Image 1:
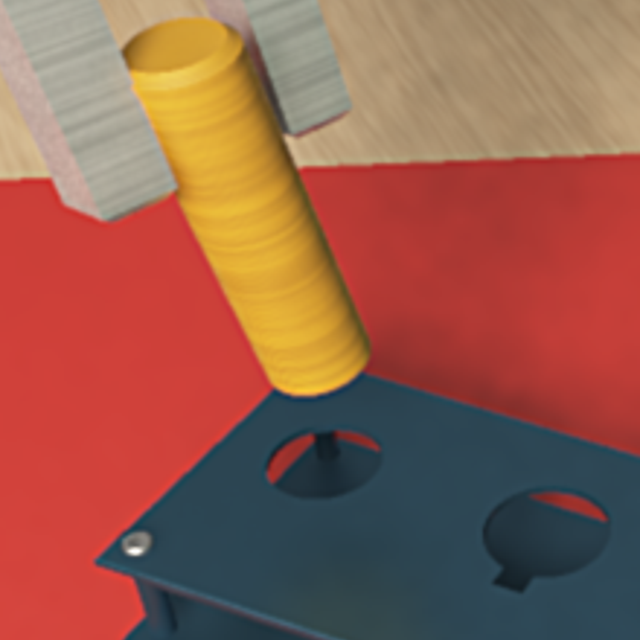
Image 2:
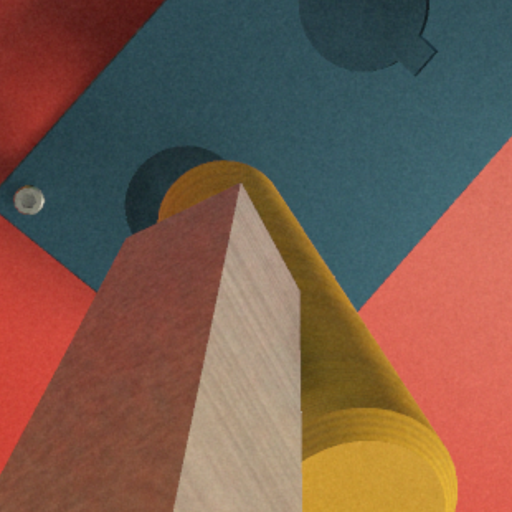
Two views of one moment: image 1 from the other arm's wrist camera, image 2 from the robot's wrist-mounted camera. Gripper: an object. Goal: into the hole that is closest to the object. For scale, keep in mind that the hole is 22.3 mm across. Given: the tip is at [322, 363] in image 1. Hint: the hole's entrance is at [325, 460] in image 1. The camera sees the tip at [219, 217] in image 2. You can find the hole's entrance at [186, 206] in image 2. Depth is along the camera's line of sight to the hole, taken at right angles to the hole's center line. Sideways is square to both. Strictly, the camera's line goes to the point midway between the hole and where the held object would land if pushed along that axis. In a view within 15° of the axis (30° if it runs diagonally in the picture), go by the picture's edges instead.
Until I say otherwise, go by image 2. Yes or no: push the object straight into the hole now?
No. Tilt the object's tail end 2.7 degrees left and 11.0 degrees toward the top of the picture, pivoting on its tip. Shift the object 3.4 mm left and 2.3 mm toward the bottom of the picture. Then guide it straight in.
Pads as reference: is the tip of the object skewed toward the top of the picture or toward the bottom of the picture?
Up
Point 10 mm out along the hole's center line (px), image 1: [319, 424]
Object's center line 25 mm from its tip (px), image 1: [277, 267]
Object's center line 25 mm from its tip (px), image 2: [248, 284]
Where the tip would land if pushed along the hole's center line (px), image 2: [204, 193]
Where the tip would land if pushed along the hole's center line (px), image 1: [340, 469]
